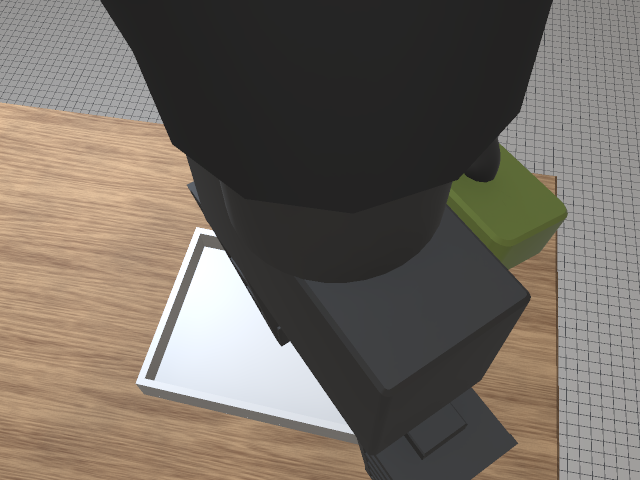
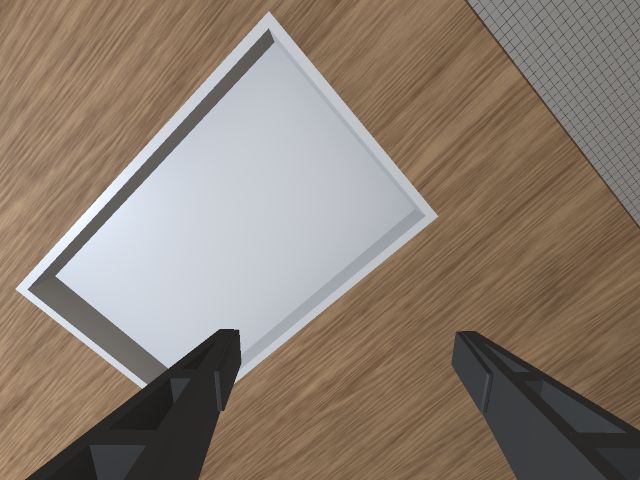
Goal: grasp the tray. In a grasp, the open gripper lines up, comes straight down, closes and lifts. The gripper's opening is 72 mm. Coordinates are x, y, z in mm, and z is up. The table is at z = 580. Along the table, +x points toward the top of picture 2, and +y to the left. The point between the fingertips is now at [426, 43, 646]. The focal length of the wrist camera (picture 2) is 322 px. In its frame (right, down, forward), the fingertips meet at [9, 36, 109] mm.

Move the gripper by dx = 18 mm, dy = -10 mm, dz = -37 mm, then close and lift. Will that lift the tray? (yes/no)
no

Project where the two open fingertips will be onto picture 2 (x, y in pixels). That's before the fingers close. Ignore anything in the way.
[281, 259] and [447, 260]

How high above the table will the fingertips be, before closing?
29 mm

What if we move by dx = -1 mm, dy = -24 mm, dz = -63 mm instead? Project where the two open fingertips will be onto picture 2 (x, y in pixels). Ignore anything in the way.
[313, 277] and [449, 278]

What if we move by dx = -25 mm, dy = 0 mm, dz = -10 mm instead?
[251, 388] and [435, 389]
